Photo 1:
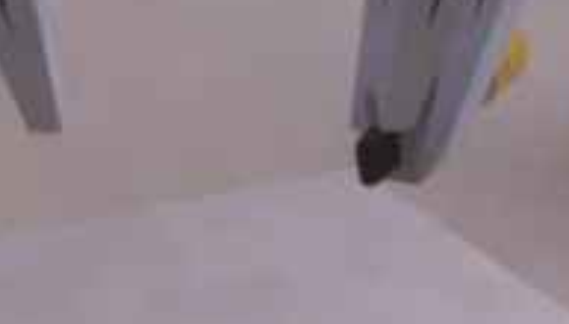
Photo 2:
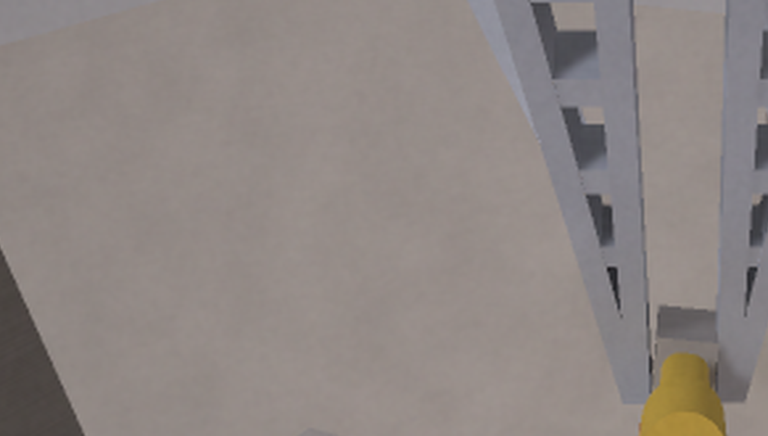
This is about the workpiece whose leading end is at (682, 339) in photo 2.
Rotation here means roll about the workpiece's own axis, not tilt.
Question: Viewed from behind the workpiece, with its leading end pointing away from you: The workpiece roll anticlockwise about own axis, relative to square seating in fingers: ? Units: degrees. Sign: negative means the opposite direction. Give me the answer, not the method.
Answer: -6.2
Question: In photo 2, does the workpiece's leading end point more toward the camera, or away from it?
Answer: Away
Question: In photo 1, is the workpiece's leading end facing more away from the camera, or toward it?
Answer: Toward
